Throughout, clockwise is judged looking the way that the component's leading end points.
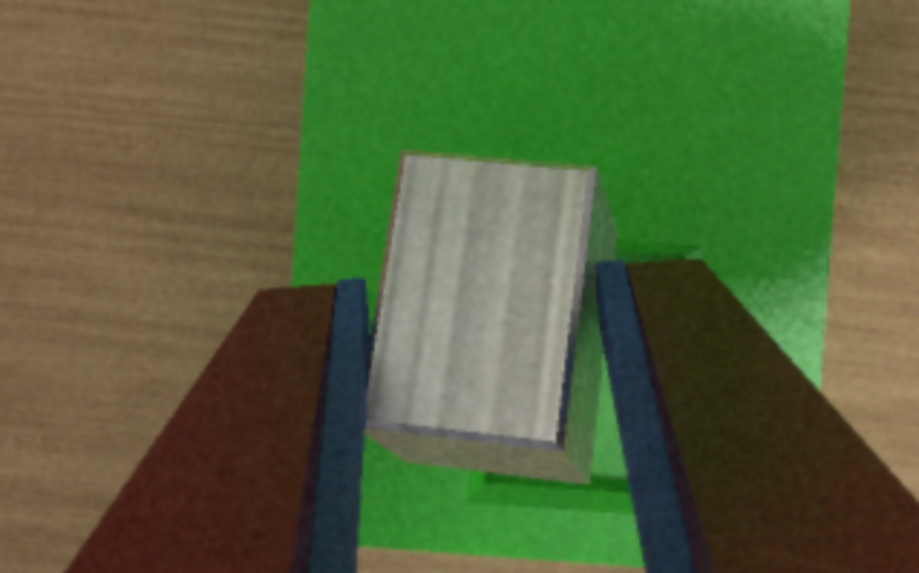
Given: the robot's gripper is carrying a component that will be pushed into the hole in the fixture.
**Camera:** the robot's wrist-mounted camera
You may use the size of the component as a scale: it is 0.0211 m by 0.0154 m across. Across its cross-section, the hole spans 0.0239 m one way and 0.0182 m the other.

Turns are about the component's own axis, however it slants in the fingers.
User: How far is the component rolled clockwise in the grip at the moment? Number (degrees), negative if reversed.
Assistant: 12

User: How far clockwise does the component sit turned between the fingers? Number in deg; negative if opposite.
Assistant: 12
